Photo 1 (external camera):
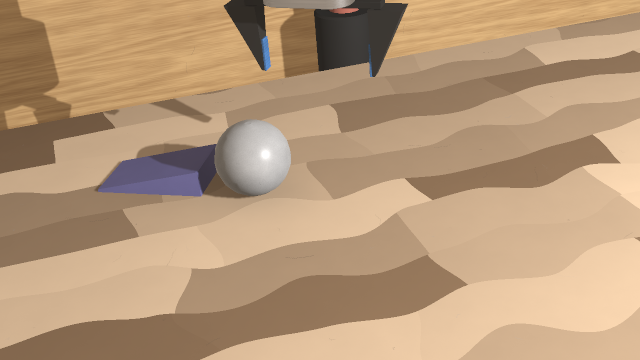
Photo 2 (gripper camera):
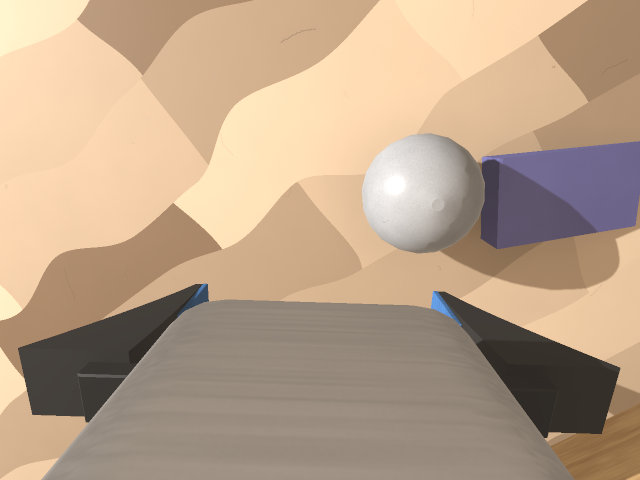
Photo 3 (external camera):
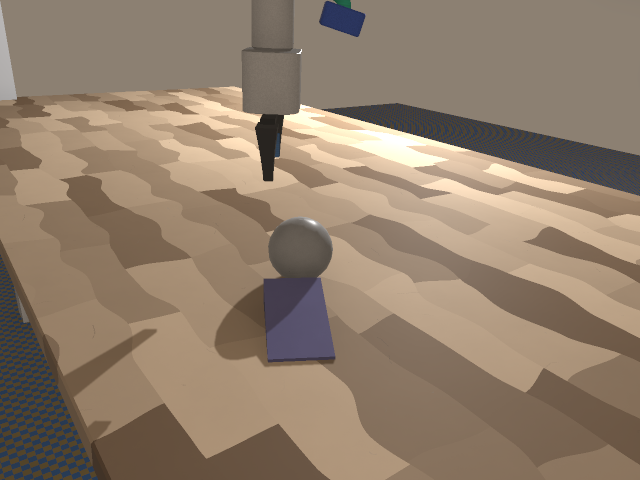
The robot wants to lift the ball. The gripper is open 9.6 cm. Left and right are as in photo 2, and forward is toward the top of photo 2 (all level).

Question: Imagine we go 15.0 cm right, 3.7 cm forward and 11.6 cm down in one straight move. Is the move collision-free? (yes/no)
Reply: no
